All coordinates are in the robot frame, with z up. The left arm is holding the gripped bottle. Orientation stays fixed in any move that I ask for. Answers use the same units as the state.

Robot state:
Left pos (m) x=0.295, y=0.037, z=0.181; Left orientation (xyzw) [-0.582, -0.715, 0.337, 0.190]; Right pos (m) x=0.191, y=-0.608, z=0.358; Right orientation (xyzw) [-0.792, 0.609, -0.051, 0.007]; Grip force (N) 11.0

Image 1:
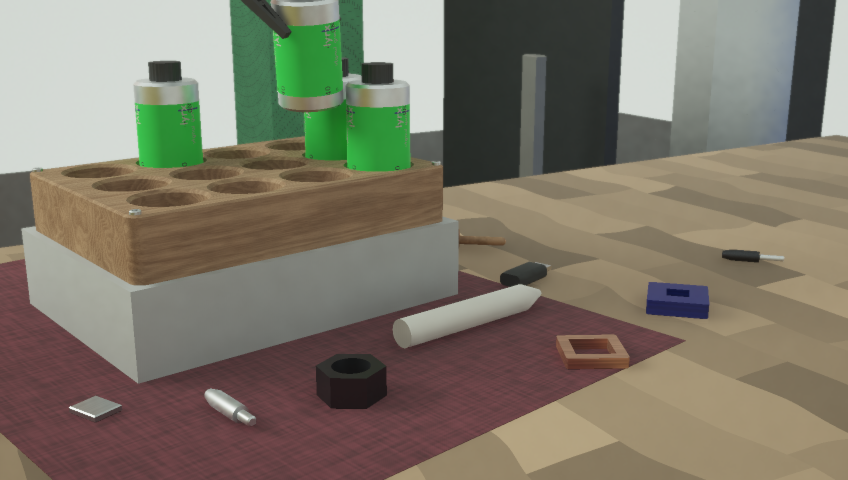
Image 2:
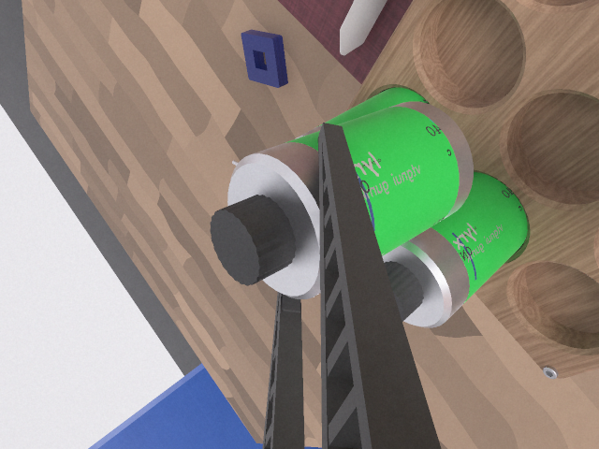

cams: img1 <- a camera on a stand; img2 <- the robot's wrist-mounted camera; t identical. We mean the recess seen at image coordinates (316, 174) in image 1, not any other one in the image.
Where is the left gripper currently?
x=0.295, y=0.037, z=0.181
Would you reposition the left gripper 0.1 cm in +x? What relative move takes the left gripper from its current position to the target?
x=0.001, y=0.000, z=0.000
